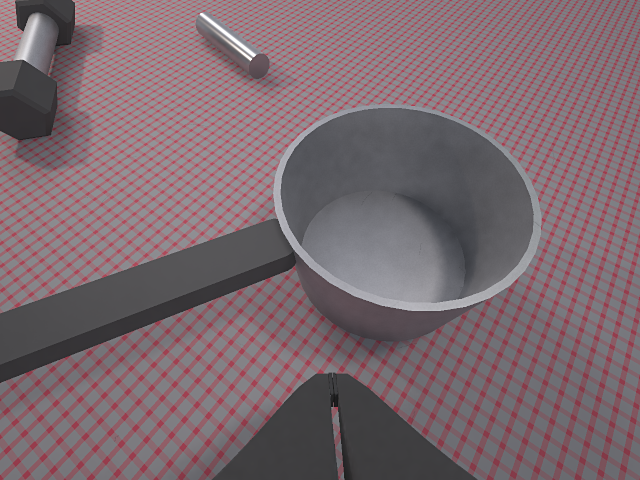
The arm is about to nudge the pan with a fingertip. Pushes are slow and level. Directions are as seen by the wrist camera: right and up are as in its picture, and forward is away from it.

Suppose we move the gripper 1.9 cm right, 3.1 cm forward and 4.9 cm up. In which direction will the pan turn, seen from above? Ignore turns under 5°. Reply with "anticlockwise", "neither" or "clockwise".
neither
